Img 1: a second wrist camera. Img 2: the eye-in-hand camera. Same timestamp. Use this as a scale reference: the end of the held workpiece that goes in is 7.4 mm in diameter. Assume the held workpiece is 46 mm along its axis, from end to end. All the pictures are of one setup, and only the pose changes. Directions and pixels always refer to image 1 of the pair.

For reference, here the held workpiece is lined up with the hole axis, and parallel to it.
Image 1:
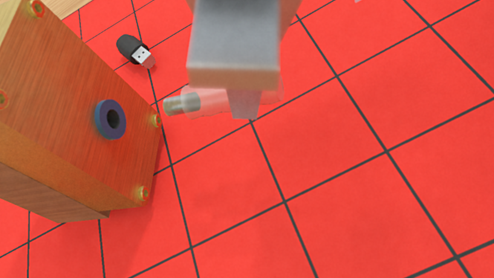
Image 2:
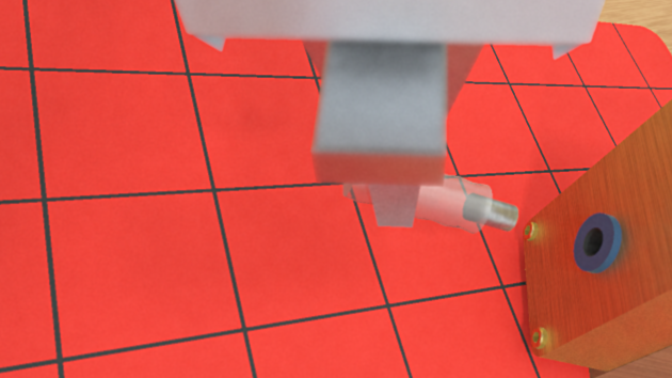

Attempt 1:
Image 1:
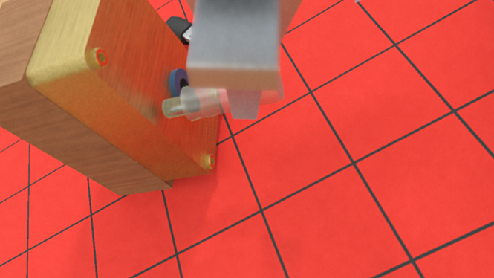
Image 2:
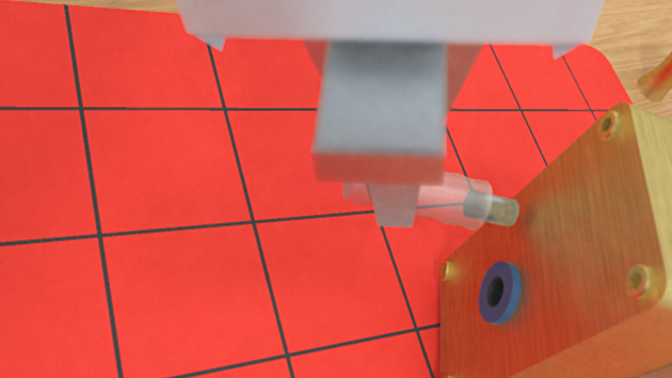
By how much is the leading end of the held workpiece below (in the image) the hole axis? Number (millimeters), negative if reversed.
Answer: 6.8
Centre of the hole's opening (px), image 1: (185,87)

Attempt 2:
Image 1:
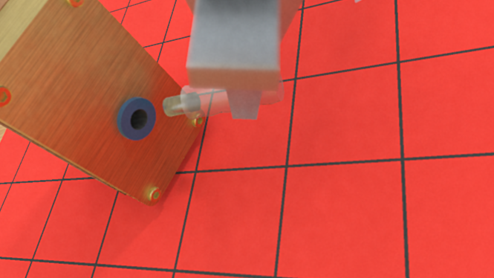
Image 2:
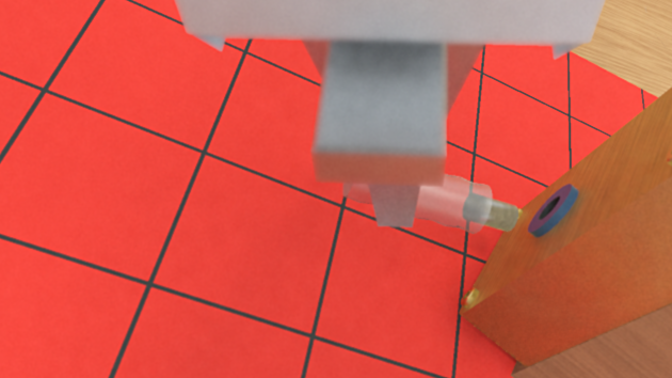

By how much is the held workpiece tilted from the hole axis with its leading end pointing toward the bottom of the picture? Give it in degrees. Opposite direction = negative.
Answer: 25

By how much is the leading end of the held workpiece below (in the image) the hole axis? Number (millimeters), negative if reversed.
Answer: -8.0
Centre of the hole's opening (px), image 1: (139,119)

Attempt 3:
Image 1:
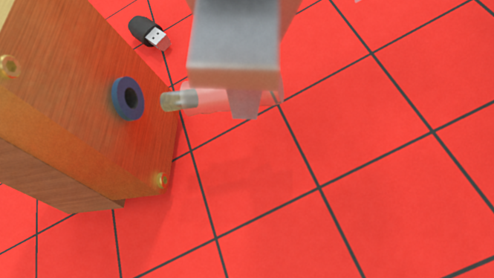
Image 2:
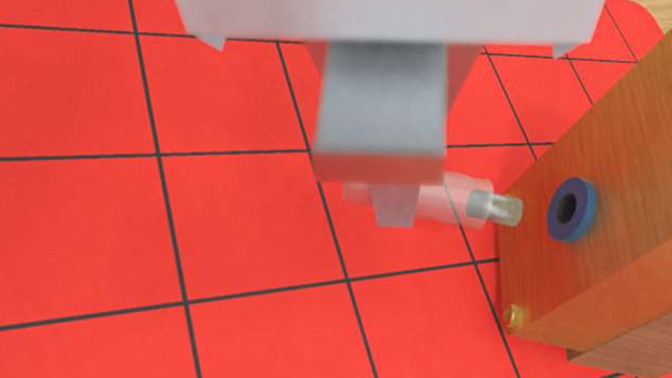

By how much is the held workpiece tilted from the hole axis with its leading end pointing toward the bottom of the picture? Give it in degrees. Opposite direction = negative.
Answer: -4

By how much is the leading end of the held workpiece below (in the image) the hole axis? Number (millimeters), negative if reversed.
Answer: 4.4
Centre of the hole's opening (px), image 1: (131,98)
